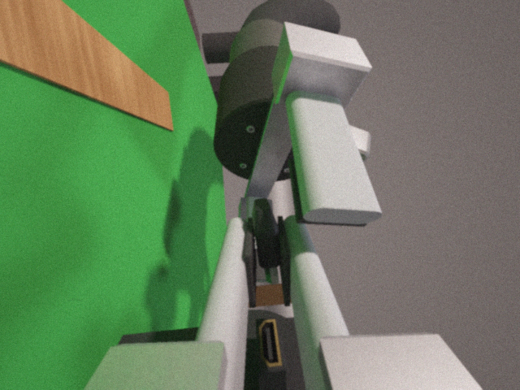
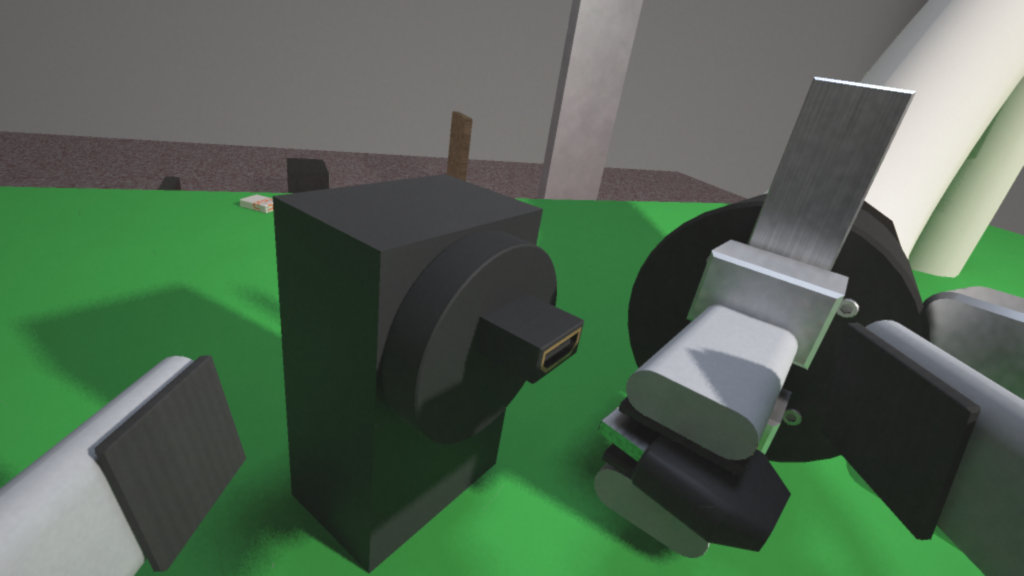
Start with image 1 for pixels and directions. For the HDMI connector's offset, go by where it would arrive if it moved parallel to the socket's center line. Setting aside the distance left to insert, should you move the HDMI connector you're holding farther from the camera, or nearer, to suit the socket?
Nearer

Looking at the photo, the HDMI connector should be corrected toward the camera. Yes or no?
Yes

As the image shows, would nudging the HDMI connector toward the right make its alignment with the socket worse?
Yes

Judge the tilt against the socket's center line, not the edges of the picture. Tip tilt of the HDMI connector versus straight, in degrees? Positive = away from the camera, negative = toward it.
-5°

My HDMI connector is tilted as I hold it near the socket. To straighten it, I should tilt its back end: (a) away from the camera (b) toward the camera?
b

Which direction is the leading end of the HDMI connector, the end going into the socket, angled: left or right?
right
